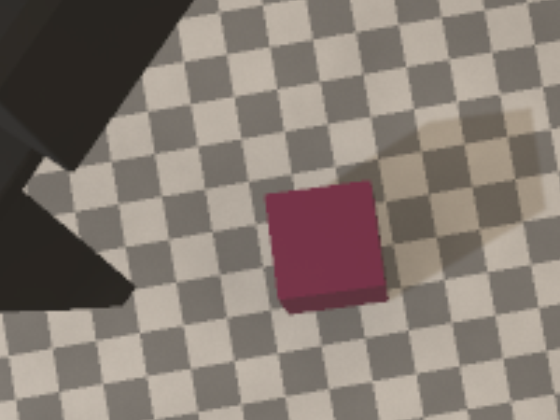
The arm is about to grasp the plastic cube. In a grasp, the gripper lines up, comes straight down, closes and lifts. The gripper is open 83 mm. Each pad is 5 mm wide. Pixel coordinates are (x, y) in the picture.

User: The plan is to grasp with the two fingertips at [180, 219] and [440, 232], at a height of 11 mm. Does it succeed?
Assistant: Yes
